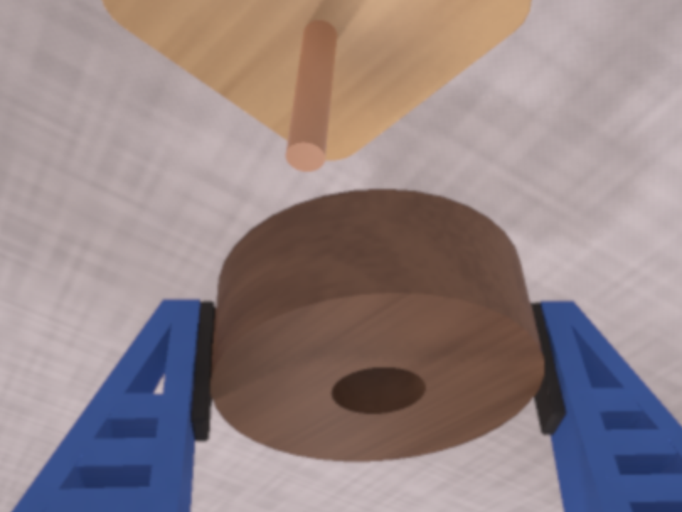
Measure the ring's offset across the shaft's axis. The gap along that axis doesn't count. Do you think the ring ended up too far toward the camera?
Yes
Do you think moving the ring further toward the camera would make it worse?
Yes
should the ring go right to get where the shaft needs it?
no
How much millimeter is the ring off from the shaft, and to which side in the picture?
11.0 mm to the right
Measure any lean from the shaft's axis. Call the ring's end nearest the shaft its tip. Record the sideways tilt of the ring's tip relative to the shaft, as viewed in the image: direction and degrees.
Left, 6°
